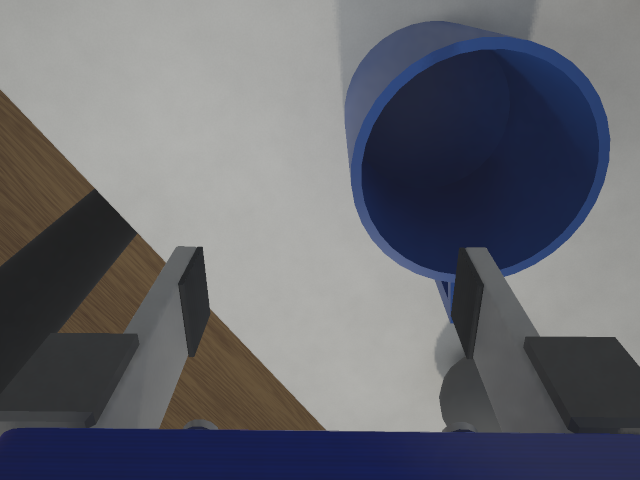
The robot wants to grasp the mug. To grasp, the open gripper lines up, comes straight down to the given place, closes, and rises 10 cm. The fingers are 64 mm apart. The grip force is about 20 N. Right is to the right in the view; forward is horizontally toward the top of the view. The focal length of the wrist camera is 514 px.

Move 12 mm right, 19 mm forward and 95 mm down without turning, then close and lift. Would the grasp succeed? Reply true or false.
true

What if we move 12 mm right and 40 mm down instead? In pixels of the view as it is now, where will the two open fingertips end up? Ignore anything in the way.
(270, 220) and (465, 220)

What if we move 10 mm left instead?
(169, 280) and (416, 281)

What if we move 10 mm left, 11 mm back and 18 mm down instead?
(192, 280) and (405, 281)

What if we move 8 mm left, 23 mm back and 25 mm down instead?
(206, 304) and (405, 305)
